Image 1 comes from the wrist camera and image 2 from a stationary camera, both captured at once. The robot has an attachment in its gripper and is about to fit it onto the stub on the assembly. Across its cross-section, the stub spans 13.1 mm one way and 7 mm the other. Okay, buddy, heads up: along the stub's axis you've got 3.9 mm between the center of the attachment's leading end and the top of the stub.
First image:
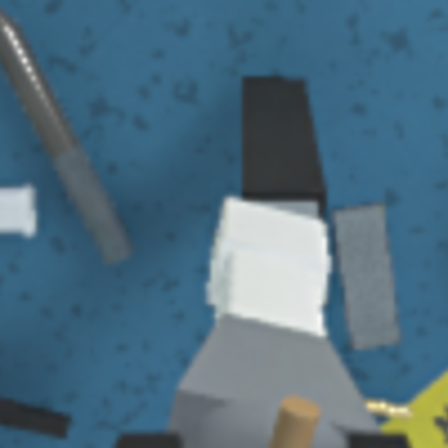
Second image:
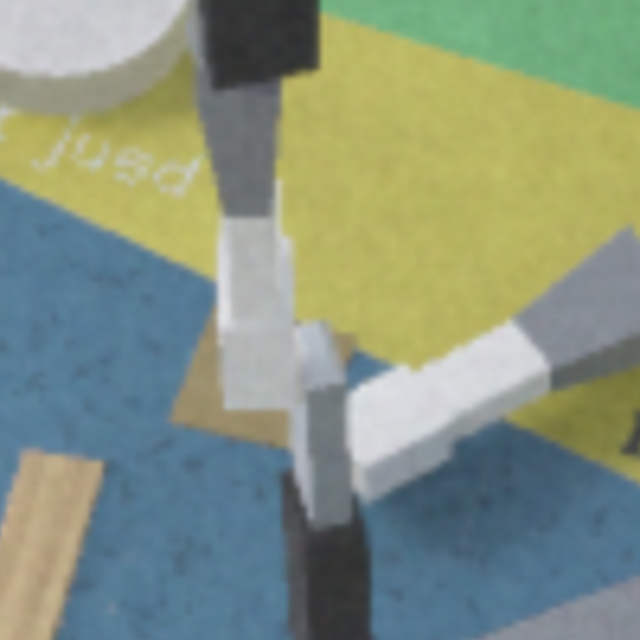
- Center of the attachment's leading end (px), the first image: (267, 240)
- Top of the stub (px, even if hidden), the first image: (291, 287)
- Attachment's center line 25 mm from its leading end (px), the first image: (268, 295)
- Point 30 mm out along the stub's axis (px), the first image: (298, 357)
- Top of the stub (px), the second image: (315, 347)
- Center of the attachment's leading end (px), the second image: (260, 365)
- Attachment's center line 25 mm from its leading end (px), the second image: (253, 263)
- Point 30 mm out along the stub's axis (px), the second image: (309, 221)
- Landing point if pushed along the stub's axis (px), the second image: (261, 381)
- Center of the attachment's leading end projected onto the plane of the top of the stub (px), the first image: (267, 232)
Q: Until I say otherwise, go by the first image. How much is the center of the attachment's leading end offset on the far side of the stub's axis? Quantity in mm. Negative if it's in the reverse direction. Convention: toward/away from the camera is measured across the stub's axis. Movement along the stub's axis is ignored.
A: -10.4
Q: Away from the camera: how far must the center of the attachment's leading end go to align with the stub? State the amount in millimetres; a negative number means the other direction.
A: 10.4
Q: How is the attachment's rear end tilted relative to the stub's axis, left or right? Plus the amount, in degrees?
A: 1 deg left
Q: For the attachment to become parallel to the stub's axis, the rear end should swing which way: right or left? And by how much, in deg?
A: 1 deg right
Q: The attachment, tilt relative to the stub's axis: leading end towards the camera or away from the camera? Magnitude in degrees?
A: 0 deg
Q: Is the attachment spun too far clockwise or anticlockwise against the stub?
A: clockwise
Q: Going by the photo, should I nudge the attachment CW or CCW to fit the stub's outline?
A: Nudge it 14° CCW.
